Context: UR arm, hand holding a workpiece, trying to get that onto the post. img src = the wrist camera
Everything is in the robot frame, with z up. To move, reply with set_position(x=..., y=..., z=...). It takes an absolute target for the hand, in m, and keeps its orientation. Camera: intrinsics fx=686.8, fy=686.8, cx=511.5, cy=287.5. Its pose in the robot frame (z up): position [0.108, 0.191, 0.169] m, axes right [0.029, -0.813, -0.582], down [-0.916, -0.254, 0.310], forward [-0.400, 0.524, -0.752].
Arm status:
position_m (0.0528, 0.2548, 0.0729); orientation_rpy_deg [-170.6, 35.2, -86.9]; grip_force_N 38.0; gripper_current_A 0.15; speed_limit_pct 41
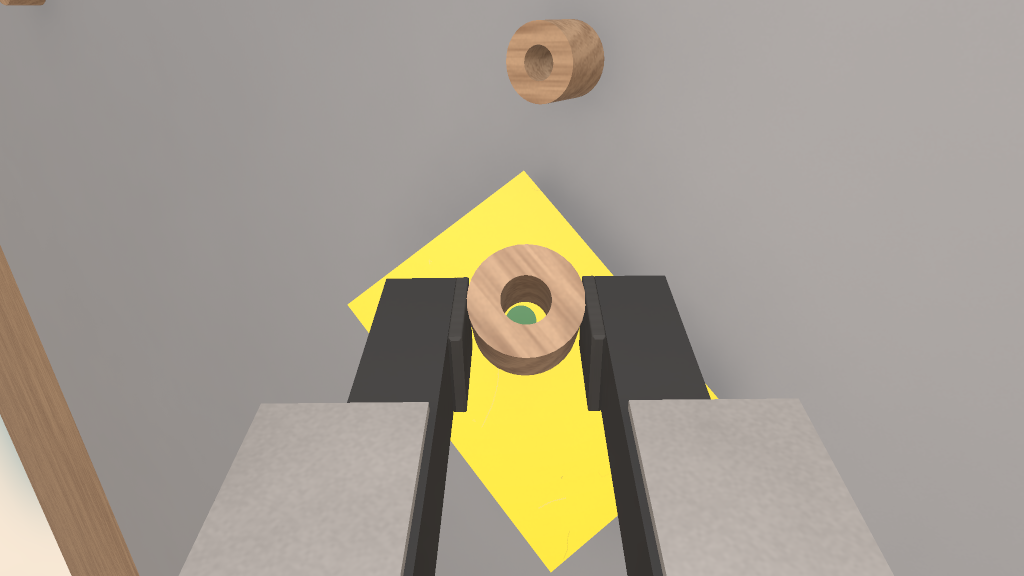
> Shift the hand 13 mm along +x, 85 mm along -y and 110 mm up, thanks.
set_position(x=0.0658, y=0.1698, z=0.1829)

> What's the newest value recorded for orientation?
[-170.6, 35.2, -86.9]

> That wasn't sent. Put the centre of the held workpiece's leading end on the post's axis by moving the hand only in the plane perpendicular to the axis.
set_position(x=0.0536, y=0.2558, z=0.0729)
